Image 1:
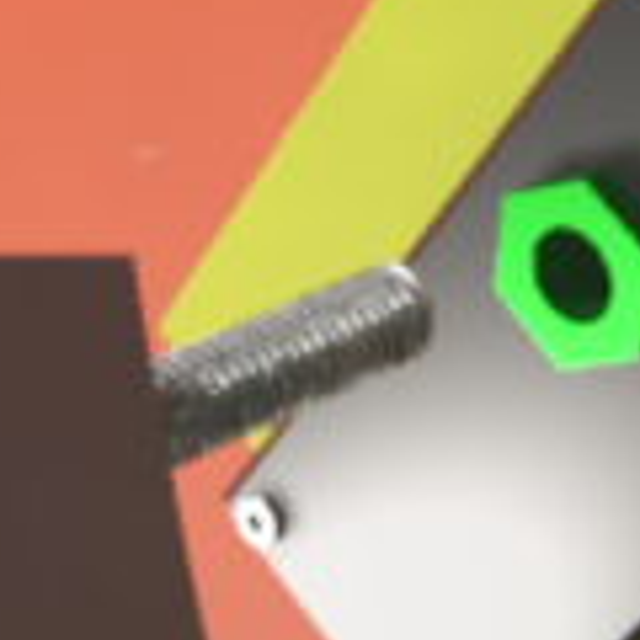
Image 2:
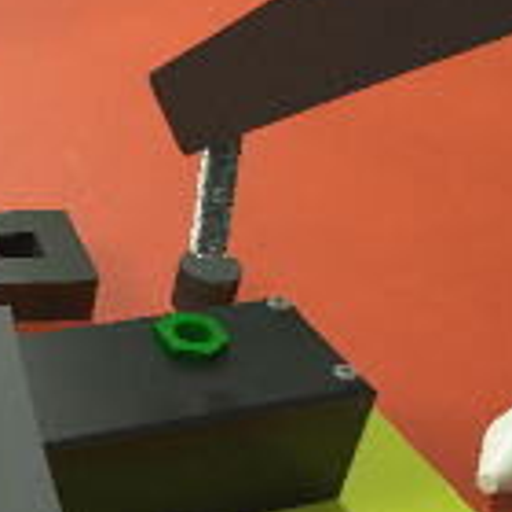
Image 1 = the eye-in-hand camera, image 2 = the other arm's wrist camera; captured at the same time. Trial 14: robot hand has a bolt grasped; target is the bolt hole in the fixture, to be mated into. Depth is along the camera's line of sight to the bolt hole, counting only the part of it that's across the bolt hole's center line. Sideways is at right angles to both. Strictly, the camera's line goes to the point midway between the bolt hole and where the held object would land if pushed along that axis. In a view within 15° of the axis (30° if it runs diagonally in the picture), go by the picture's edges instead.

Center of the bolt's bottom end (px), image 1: (401, 310)
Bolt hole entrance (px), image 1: (571, 276)
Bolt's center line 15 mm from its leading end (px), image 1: (250, 376)
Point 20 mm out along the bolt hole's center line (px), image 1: (409, 364)
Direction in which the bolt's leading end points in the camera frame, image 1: [0.80, -0.31, 0.51]
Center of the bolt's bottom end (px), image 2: (208, 251)
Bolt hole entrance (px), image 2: (192, 332)
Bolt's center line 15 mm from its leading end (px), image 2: (216, 187)
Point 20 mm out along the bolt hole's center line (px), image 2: (211, 254)
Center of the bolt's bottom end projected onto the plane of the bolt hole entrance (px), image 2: (191, 322)
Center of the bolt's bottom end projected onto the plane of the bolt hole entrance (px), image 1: (553, 231)
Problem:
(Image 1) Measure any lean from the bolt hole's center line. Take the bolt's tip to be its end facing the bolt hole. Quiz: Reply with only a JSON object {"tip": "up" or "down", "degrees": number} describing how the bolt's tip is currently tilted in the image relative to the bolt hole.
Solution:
{"tip": "down", "degrees": 3}
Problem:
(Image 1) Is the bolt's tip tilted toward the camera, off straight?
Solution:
Yes.
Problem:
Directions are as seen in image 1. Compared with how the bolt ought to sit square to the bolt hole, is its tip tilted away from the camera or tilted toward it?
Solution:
Toward it
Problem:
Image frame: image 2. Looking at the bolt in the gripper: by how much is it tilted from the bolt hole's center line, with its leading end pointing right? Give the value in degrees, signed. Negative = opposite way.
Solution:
5
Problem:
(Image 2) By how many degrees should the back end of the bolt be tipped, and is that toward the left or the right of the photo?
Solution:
5°, toward the right.
